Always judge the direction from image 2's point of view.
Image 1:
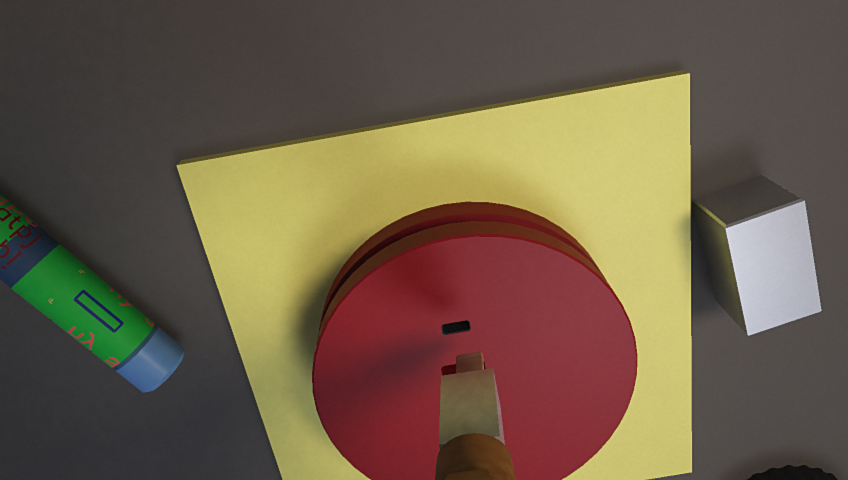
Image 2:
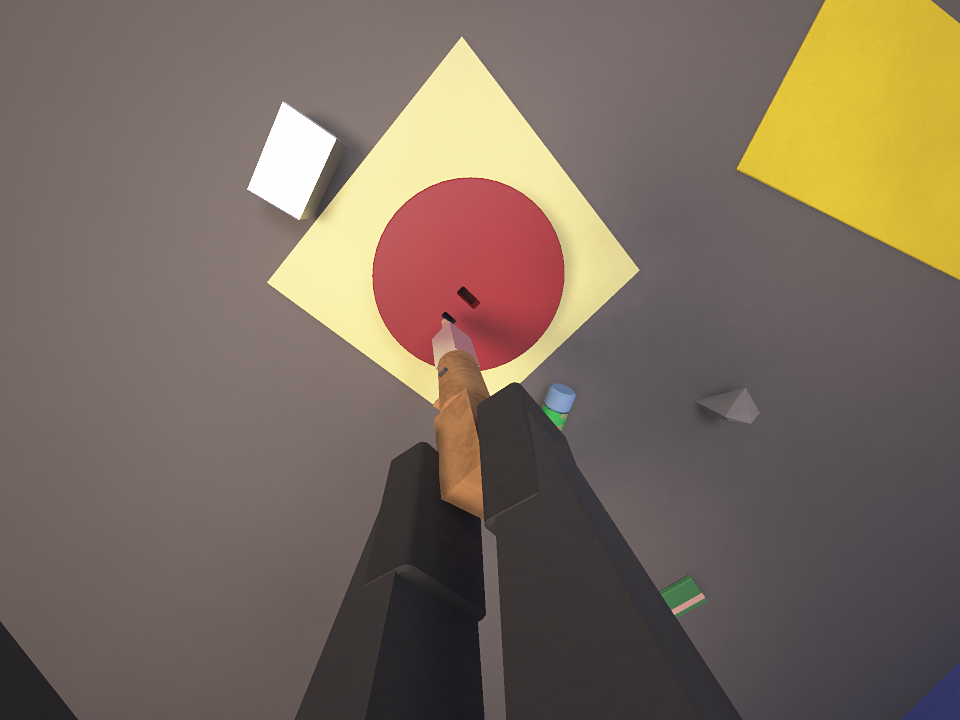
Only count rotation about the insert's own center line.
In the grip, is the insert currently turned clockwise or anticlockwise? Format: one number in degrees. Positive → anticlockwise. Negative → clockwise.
+9
